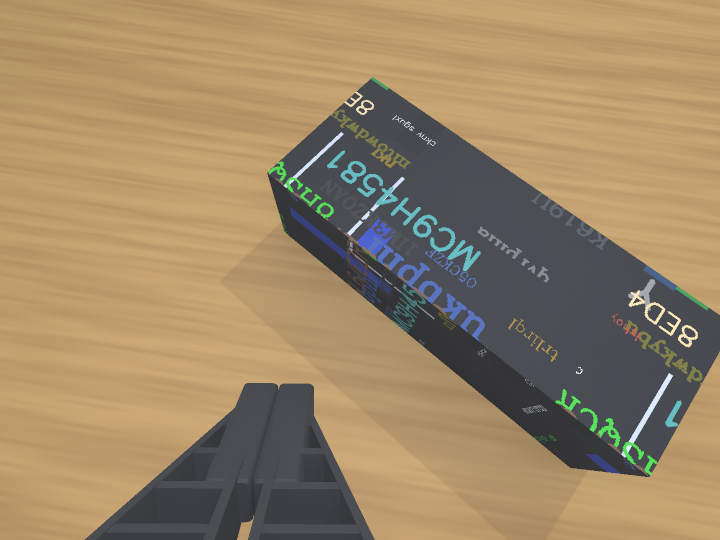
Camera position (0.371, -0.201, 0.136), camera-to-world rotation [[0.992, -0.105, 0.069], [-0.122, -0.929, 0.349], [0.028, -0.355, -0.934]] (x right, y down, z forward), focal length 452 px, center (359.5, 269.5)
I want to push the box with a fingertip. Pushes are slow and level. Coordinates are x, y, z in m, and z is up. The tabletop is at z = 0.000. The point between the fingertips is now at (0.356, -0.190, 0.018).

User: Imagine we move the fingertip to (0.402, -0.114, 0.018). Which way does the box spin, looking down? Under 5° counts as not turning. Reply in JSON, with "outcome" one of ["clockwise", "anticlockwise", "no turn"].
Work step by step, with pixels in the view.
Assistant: The push goes from (279, 399) to (412, 135).
In the view, it goes mostly up.
The center of mass is at (470, 270).
The push's line passes left of the center of mass.
Pushing up, left of the center of mass, turns it clockwise.
Answer: {"outcome": "clockwise"}

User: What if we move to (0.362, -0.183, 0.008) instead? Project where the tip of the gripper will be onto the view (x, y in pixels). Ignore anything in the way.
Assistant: (306, 373)
